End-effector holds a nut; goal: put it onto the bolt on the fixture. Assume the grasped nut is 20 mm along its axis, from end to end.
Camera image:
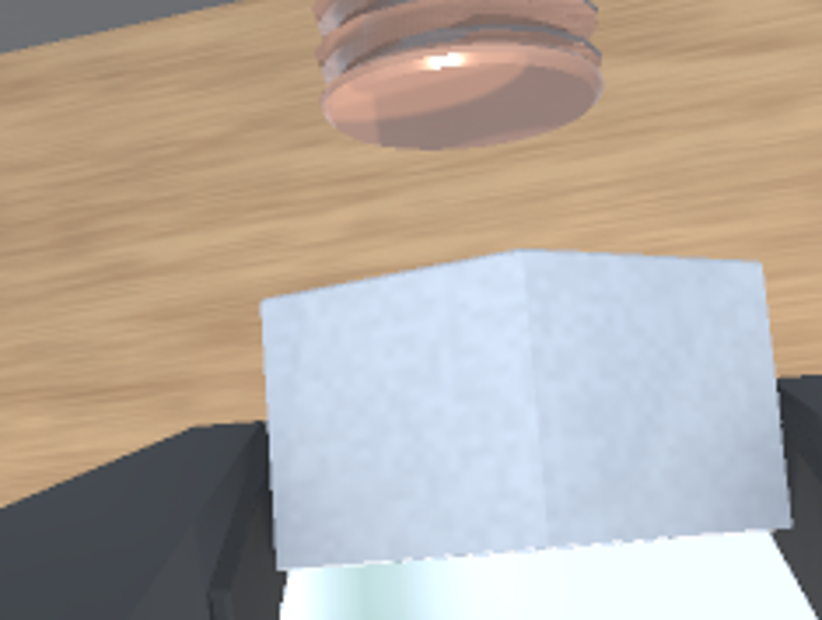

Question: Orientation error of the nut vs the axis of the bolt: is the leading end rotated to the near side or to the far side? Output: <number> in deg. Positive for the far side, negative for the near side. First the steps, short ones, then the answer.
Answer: If it were straight, the nut would be seen about 80° from end-on
It's seen about 80° from end-on
Its tail end leans 80 - 80 = 0°
Answer: 0
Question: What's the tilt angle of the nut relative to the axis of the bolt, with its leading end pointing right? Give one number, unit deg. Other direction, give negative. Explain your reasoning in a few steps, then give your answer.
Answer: Leading end at [505, 305]
20 mm back along its center line: [526, 545]
If it were straight, that would be at [526, 545]
The difference has a component of 0.0 px right
At about 12.23 px/mm, that's 0.0 / 12.23 = 0.0 mm
Its tail end leans asin(0.0 / 20) = 0° that way
Answer: 0
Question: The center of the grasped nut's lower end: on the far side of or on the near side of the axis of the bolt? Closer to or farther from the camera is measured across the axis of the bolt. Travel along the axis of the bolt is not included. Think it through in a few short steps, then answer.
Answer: Leading end at [505, 305], bolt at [463, 110]
Gap along the axis ≈ 15.5 mm
Pushed straight on, it lands at [489, 127]
Its miss has a component of 19.5 px to the far side
Scale that way ≈ 3.65 px/mm
Offset = 19.5 / 3.65 = 5.3 mm
Answer: Far side
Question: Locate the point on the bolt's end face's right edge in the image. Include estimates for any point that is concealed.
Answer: [595, 98]
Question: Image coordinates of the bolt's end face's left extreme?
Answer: [332, 122]
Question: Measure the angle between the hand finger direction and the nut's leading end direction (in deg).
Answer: 65
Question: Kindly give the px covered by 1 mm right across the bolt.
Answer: 12.2
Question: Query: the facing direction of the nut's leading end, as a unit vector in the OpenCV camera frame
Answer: [-0.08, -0.98, 0.16]
